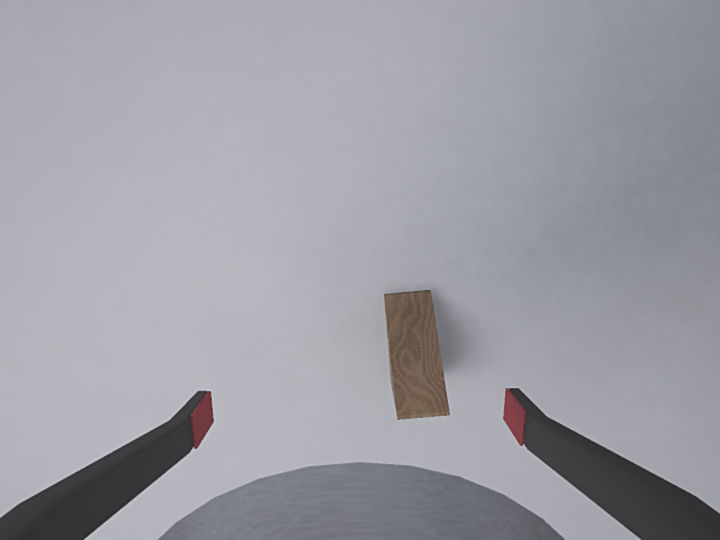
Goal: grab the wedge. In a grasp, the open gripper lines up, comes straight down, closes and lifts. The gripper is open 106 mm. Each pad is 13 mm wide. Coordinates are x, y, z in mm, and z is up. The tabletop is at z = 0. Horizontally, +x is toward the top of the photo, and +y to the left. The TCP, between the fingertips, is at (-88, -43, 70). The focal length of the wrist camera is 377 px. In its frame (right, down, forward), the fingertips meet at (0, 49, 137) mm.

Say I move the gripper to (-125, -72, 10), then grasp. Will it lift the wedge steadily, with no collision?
No.

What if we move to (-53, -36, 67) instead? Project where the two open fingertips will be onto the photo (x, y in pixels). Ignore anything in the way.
(186, 313) and (487, 311)

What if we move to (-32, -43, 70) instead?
(199, 255) and (517, 252)
